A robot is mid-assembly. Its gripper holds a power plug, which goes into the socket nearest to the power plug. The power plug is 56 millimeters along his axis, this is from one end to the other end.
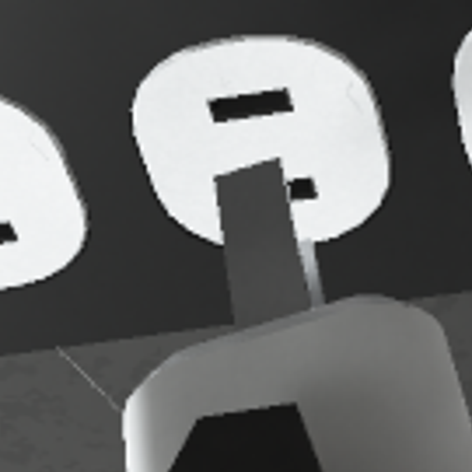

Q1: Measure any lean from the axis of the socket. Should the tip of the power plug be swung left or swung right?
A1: It should be swung right.
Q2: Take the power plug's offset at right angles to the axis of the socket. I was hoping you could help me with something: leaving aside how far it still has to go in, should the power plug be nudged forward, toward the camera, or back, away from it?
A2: back
